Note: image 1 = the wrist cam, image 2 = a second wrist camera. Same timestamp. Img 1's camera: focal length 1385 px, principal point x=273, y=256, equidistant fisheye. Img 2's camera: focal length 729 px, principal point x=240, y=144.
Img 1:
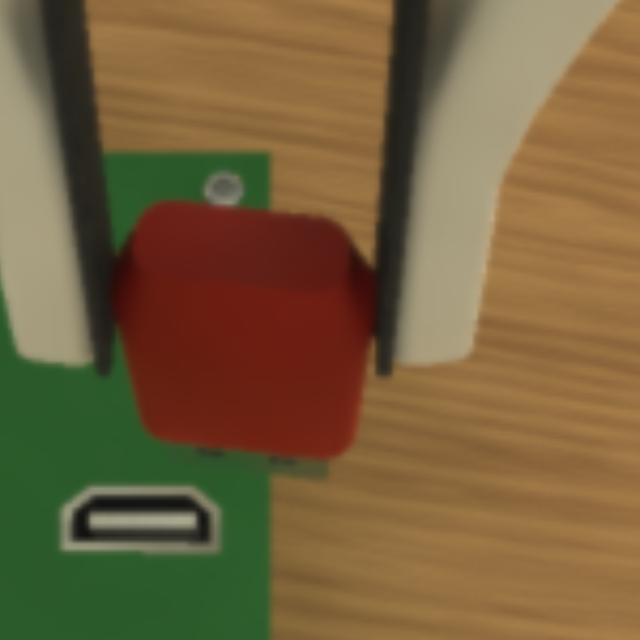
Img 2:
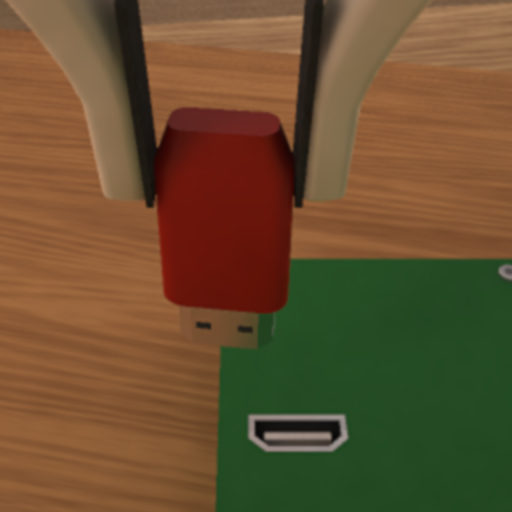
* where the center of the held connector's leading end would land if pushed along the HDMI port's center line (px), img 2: x=228, y=433
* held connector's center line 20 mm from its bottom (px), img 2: x=225, y=234
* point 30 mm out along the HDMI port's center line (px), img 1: x=109, y=425

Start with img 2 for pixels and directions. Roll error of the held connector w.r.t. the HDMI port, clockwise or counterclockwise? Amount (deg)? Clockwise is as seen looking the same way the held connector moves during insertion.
7.0° clockwise

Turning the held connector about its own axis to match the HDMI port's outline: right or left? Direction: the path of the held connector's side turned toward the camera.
right
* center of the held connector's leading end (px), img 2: x=226, y=335

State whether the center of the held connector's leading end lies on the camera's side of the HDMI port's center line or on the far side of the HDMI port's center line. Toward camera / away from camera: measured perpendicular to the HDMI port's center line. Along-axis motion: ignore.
camera's side

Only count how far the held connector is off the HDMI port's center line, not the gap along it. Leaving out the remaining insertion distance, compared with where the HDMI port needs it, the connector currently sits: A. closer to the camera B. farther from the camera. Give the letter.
A
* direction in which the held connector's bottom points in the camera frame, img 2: [0.00, 0.83, 0.55]
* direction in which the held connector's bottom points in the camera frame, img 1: [0.00, 0.46, 0.89]
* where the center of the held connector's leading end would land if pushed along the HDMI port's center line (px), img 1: x=254, y=517

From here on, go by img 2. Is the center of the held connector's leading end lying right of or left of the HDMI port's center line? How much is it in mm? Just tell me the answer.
12 mm left

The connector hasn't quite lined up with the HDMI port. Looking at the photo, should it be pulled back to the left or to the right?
It should be pulled back to the right.
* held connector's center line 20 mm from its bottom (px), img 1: x=246, y=359
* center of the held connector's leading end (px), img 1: x=250, y=448
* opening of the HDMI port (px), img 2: x=297, y=432

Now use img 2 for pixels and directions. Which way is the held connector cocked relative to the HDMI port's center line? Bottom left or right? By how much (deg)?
0.1° left
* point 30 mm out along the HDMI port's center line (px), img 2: x=306, y=303
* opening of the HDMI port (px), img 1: x=141, y=518
